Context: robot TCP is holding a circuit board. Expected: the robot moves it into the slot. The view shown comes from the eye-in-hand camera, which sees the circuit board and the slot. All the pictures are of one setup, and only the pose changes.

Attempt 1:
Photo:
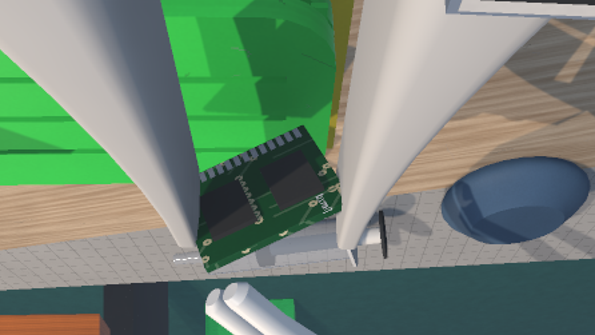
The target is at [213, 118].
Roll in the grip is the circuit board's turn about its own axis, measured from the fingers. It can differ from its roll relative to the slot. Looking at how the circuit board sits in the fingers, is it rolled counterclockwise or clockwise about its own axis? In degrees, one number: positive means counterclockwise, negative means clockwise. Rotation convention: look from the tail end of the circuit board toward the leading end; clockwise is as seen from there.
20
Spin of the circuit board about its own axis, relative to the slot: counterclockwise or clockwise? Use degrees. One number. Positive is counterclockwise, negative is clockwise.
15

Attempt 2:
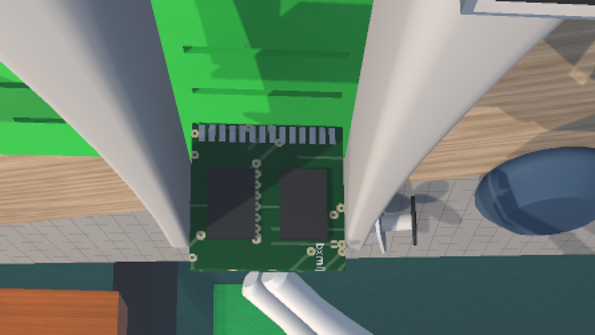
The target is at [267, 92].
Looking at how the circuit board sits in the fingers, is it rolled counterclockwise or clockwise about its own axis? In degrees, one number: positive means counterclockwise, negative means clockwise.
0
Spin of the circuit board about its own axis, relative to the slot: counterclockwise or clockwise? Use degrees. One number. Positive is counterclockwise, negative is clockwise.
0

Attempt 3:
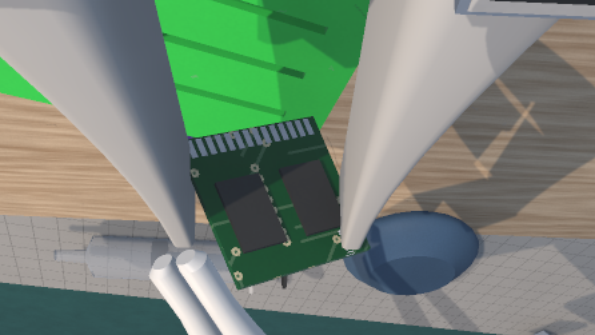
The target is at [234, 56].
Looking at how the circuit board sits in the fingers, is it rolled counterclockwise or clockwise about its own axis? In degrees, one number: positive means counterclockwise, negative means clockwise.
-20
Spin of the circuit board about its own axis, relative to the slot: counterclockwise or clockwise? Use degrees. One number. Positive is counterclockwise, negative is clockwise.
1
